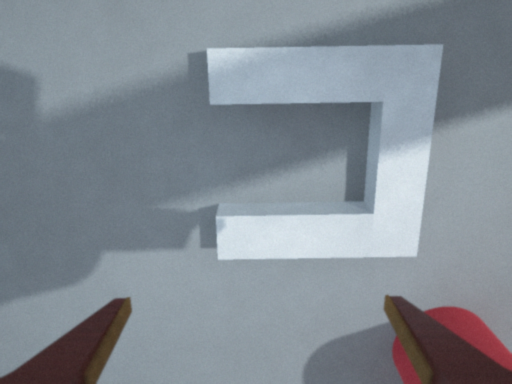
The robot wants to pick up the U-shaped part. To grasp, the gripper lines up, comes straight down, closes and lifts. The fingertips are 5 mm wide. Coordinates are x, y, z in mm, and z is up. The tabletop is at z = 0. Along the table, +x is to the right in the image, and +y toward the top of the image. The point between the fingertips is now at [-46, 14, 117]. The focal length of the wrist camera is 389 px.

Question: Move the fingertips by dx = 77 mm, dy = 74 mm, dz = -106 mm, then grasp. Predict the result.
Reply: A finger hits the U-shaped part on the way in.
